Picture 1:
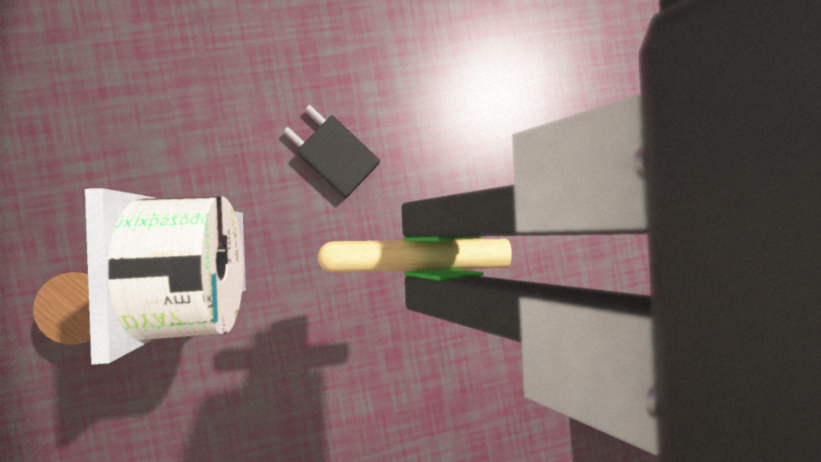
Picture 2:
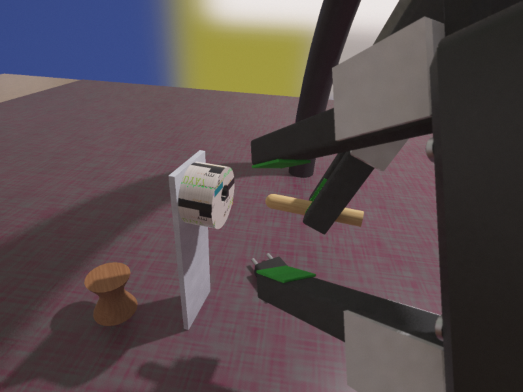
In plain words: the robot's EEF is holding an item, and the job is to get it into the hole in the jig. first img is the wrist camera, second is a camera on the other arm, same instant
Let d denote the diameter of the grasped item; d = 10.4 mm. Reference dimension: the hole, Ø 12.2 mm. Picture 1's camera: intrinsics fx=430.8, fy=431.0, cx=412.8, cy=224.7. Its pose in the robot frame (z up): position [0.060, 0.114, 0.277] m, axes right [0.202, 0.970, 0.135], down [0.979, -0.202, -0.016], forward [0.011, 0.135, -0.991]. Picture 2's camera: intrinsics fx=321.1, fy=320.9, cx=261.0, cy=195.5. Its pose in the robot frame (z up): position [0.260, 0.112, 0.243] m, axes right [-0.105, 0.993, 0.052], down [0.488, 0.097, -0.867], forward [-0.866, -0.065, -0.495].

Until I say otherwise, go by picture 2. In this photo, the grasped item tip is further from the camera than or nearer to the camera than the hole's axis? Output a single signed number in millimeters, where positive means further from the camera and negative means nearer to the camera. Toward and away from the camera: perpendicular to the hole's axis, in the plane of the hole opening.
-0.5
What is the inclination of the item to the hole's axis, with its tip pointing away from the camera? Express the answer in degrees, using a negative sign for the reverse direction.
1.5
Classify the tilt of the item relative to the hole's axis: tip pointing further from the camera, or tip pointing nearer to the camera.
further
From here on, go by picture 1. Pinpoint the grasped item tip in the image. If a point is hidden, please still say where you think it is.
(318, 257)
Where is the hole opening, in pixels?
(222, 262)
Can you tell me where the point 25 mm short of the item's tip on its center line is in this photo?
(392, 255)
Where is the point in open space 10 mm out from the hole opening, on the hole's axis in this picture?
(253, 260)
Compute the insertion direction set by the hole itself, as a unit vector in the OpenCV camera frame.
[-0.99, 0.04, -0.14]
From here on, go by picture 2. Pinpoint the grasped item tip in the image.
(265, 199)
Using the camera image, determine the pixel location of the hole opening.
(224, 193)
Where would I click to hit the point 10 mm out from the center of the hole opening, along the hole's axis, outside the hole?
(237, 195)
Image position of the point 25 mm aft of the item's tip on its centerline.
(301, 206)
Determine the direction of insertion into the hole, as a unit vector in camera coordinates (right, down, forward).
[-0.96, -0.17, 0.20]
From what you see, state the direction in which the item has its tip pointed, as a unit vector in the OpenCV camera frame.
[-0.95, -0.19, 0.23]
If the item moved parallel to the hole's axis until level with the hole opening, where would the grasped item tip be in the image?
(224, 192)
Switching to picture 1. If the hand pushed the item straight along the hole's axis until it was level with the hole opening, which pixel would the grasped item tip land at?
(221, 262)
